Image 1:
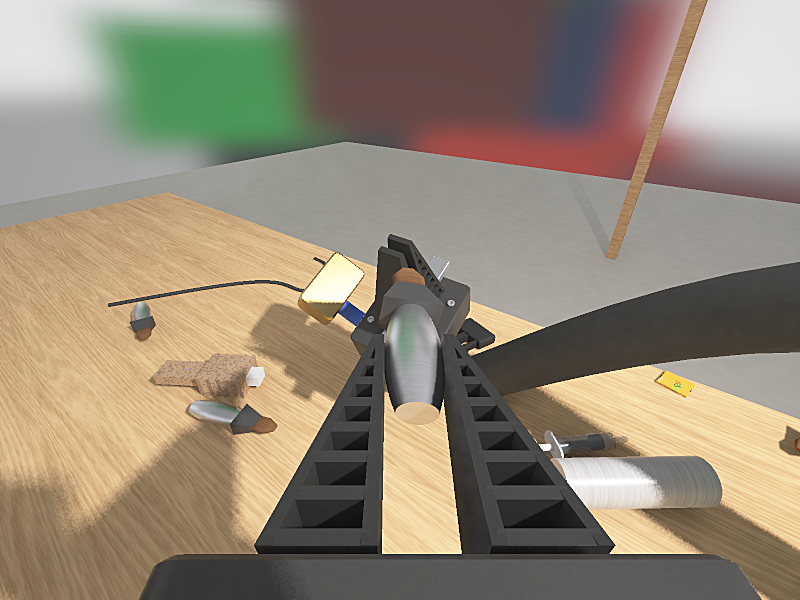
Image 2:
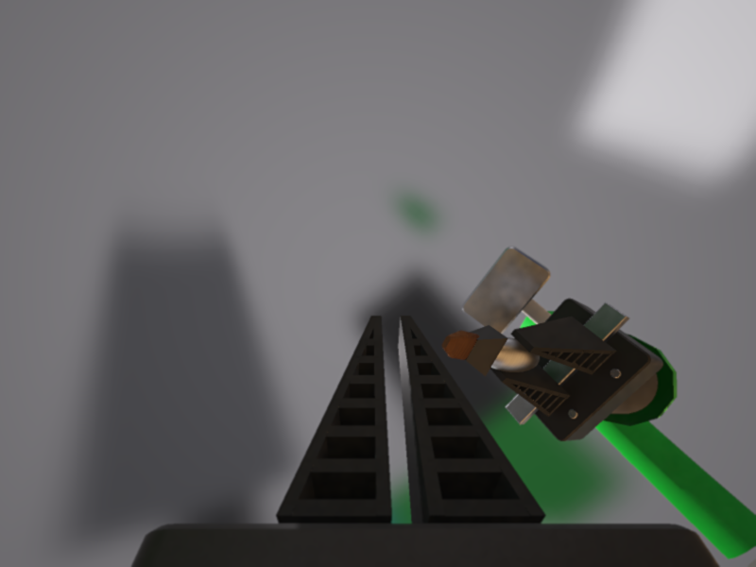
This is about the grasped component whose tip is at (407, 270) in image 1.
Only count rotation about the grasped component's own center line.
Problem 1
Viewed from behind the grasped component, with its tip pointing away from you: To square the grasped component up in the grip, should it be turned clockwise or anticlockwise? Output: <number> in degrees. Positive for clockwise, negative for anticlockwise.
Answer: -10
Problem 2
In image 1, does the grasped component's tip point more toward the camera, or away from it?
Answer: Away
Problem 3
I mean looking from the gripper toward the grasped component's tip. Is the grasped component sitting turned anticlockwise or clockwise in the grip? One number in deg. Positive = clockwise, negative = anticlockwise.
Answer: +10
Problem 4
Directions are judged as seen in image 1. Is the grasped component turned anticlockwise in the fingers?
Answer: No
